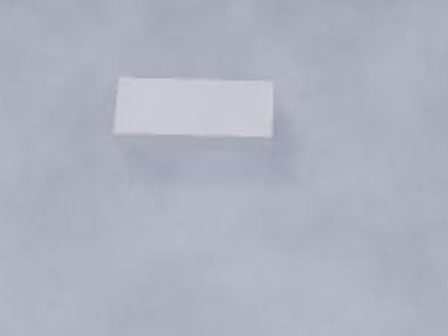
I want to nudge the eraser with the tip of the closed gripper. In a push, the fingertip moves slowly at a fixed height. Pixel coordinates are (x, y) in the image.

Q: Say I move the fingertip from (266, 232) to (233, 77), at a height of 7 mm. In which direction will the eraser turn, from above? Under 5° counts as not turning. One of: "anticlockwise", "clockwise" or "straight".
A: anticlockwise
